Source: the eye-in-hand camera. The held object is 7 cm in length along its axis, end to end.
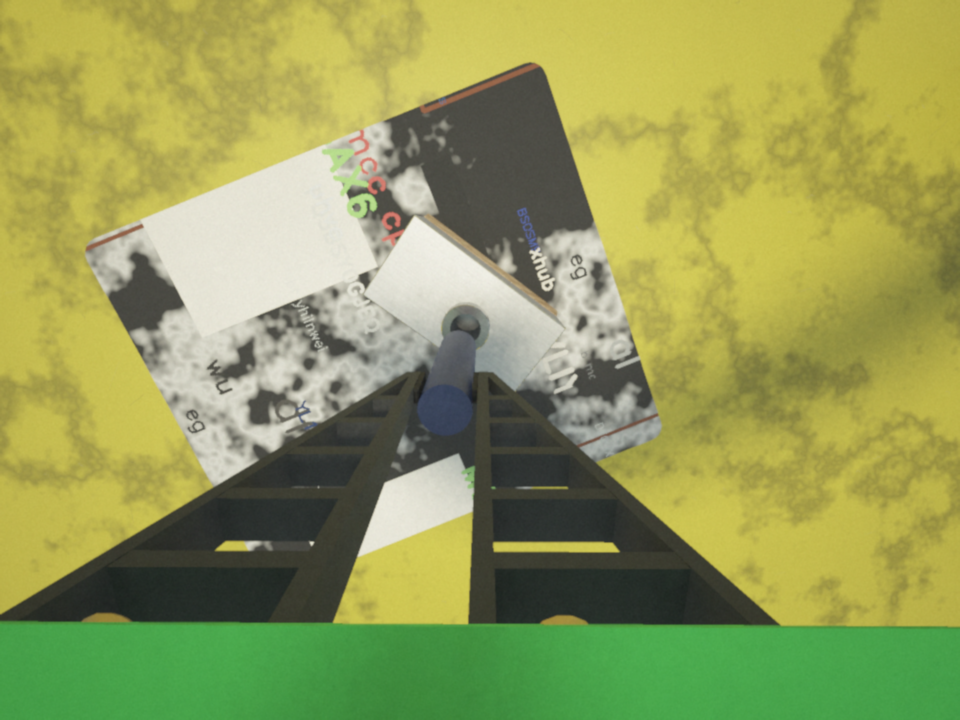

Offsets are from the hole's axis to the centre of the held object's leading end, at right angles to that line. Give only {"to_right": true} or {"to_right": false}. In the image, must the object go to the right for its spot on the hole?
{"to_right": true}
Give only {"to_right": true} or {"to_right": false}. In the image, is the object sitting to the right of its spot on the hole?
{"to_right": false}
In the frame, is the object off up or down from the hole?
up
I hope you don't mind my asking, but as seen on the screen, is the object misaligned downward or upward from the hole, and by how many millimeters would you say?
Upward, 1 mm
